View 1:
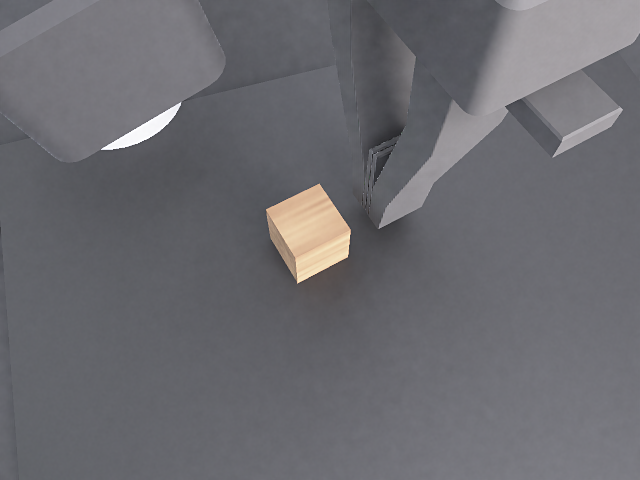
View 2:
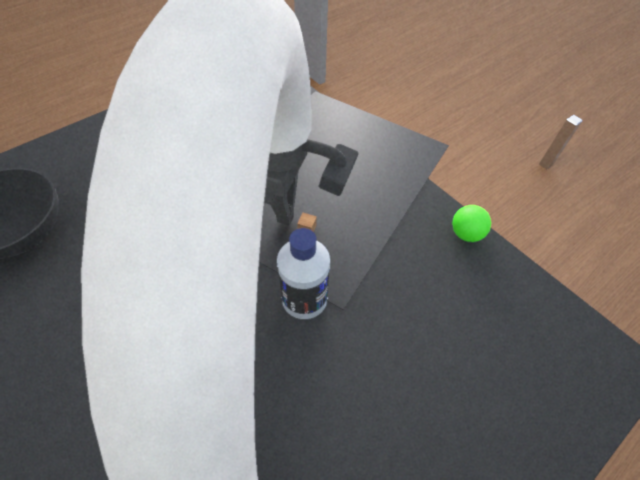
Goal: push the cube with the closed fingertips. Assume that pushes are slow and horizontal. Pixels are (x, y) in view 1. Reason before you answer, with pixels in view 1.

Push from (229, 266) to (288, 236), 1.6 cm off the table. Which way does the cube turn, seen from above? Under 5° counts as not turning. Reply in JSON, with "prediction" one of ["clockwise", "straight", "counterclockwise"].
Center of mass: (308, 234)
The line of the push goes through the center of mass.
That leaves almost no lever to turn it.
Answer: {"prediction": "straight"}
